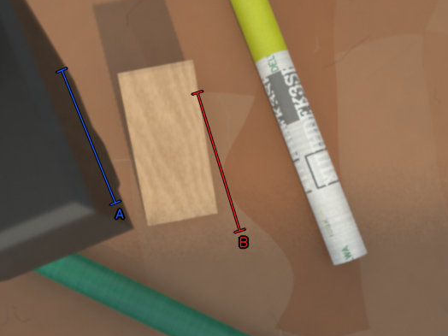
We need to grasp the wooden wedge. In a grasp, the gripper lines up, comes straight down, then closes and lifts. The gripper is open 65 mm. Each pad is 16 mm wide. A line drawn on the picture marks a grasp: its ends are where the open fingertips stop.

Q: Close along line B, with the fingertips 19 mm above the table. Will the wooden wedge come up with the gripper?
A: No
